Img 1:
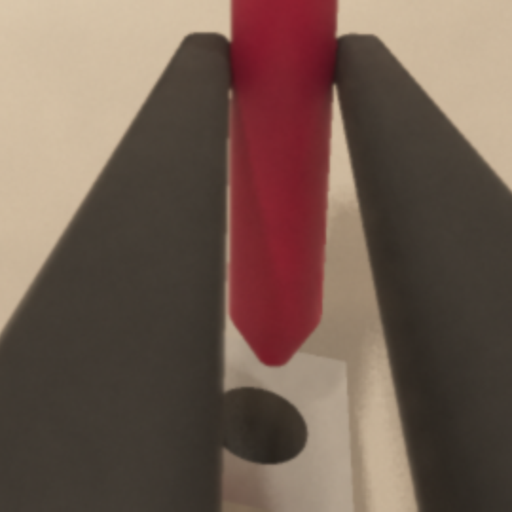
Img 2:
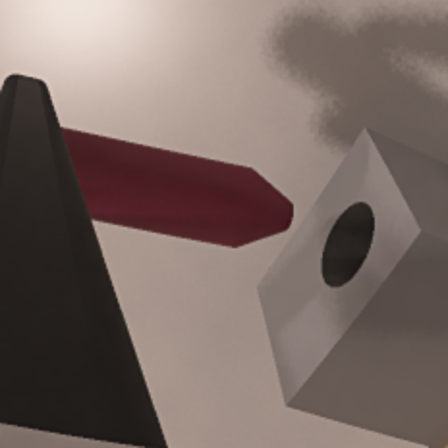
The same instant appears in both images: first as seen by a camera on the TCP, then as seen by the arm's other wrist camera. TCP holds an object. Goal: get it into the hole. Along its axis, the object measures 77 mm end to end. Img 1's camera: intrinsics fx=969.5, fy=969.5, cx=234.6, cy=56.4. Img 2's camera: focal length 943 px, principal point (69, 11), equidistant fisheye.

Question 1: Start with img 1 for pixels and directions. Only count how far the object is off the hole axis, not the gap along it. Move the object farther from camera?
No
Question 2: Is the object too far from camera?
Yes
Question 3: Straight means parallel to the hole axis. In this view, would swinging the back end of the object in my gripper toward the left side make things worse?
Yes
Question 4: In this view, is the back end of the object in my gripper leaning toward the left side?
Yes
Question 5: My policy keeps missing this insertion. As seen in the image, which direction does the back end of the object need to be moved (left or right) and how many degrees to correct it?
Right, 11 degrees
